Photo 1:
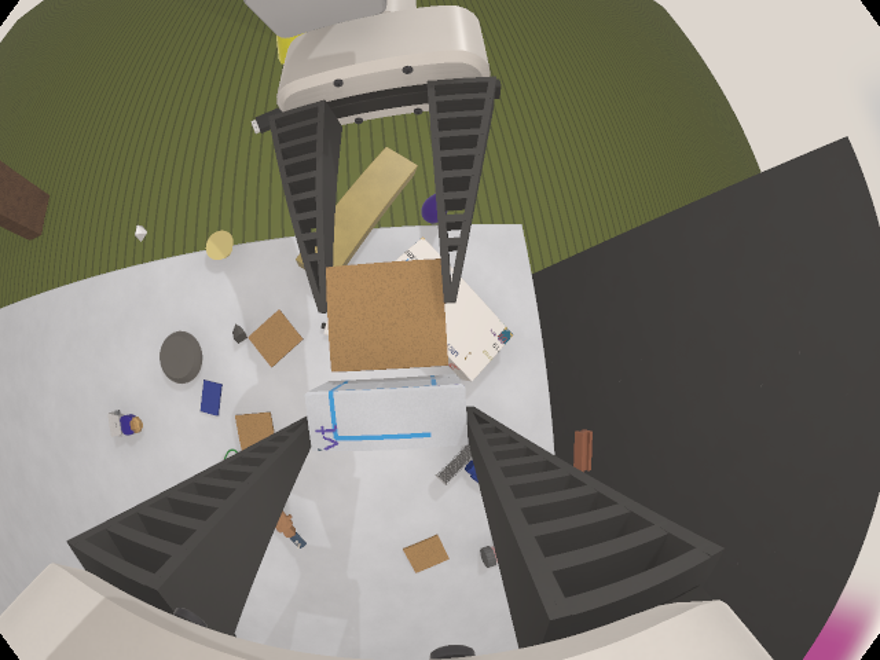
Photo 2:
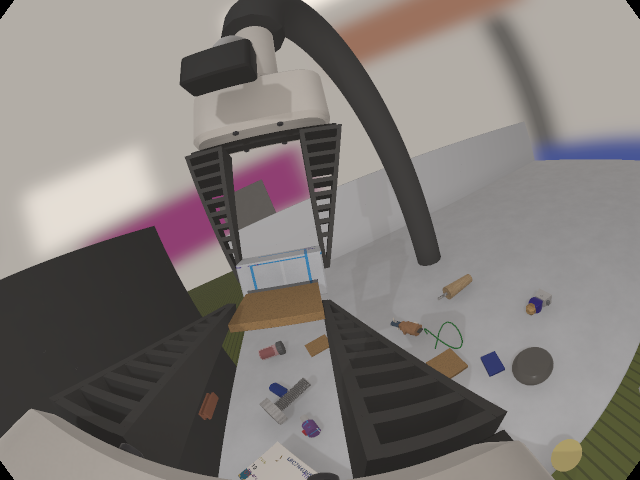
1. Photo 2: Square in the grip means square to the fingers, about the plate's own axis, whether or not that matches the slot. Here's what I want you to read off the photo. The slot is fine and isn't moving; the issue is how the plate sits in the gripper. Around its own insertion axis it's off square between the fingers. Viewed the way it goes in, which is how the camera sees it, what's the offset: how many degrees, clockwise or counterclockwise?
7 degrees counterclockwise

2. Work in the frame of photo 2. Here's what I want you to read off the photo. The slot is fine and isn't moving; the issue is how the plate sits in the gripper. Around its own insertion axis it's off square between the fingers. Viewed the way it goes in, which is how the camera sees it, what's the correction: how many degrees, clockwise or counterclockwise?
7 degrees clockwise

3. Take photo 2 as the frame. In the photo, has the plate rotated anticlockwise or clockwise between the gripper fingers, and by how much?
It has rotated 7° anticlockwise between the fingers.
